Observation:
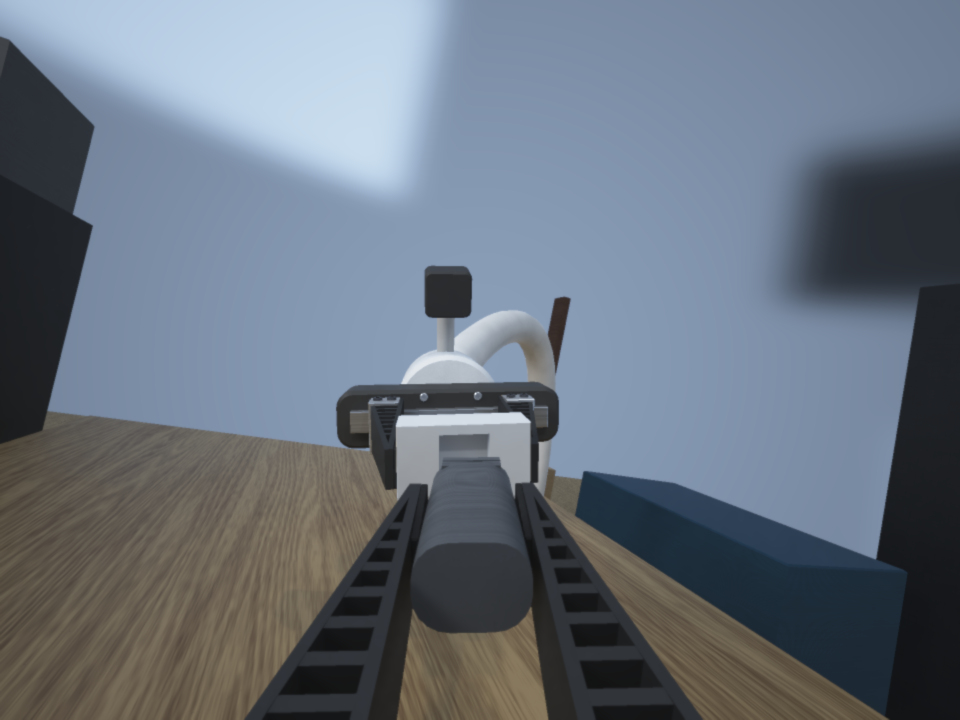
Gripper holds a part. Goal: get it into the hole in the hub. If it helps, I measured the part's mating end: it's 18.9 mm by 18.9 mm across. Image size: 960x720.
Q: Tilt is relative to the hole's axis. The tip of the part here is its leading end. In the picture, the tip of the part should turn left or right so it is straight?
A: left
